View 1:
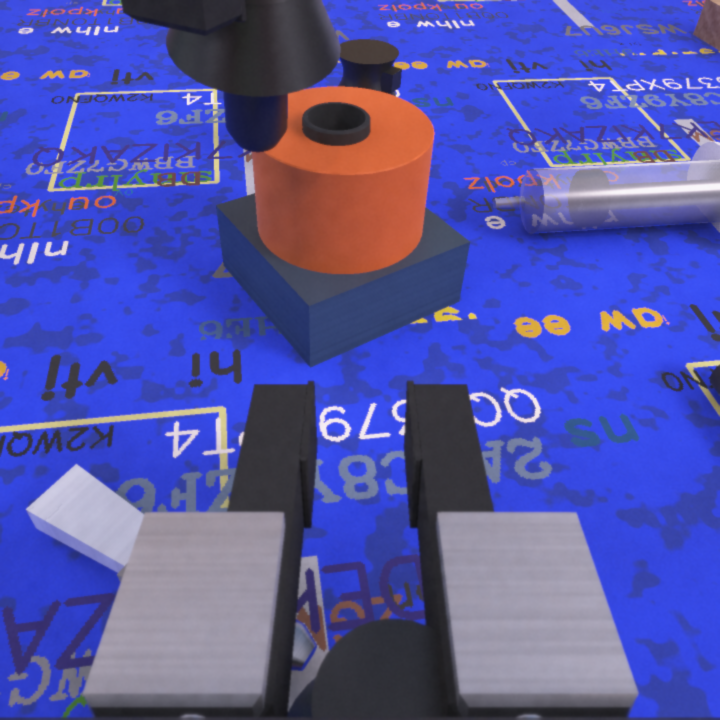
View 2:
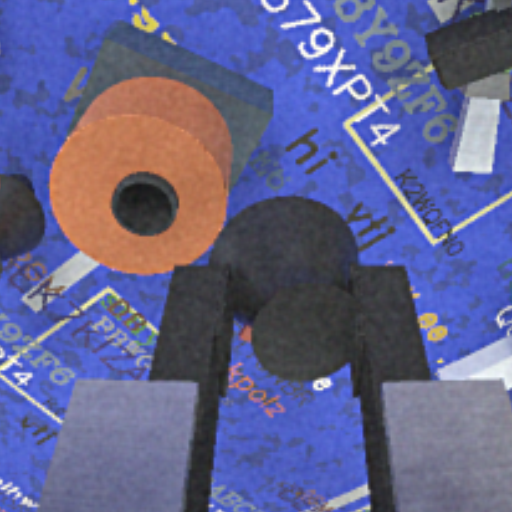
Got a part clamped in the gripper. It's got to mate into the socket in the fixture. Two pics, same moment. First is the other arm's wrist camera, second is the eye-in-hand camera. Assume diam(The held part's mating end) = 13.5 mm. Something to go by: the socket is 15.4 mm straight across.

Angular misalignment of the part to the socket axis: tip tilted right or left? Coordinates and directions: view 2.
Left
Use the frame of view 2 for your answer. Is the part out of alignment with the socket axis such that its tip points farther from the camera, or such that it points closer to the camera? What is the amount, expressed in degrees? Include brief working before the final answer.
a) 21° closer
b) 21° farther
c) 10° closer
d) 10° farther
Tip at [270, 228]
50 mm back along its center line: [308, 333]
If it were straight, that would be at [272, 366]
The difference has a component of 34.7 px closer to the camera
At about 4.04 px/mm, that's 34.7 / 4.04 = 8.6 mm
Its rear end leans asin(8.6 / 50) = 10° that way, so its tip points farther from the camera
So: d
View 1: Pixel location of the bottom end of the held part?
[256, 137]
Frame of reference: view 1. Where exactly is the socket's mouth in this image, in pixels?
[336, 116]
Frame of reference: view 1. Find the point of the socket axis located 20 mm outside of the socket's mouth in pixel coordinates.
[337, 37]
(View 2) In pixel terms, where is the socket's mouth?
[143, 208]
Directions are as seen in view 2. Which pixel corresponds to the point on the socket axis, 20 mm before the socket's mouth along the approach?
[130, 249]
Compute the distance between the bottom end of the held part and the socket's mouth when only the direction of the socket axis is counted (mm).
8.4 mm
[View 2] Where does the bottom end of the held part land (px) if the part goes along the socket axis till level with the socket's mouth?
[270, 211]
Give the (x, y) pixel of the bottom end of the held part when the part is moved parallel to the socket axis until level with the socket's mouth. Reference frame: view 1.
[259, 171]
